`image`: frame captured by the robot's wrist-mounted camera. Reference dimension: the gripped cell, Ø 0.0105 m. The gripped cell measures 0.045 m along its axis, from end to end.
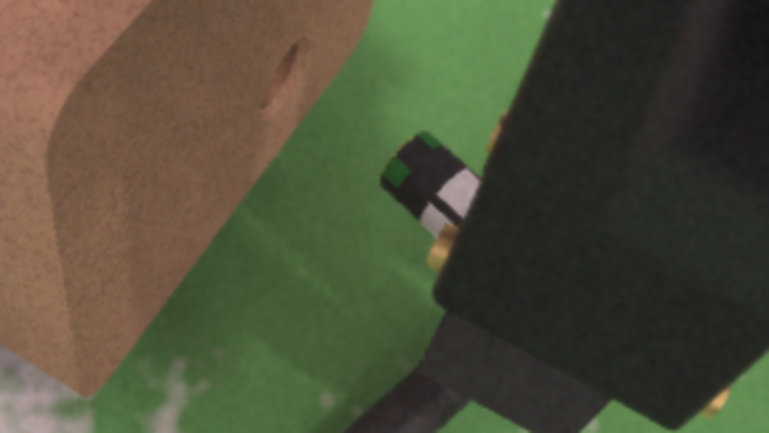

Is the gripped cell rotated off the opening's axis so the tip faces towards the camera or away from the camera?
Away

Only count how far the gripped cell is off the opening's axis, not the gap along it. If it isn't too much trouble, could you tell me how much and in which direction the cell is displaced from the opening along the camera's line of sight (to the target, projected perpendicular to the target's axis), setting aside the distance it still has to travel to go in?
5.8 mm toward the camera

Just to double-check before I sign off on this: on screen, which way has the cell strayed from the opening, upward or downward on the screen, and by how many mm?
Downward, 2.0 mm
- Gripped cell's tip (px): (403, 157)
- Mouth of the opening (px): (285, 78)
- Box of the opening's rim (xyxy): [265, 44, 304, 112]
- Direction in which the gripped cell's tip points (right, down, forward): [-0.66, -0.70, 0.28]
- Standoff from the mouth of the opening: 22.1 mm
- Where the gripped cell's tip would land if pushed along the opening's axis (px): (270, 86)
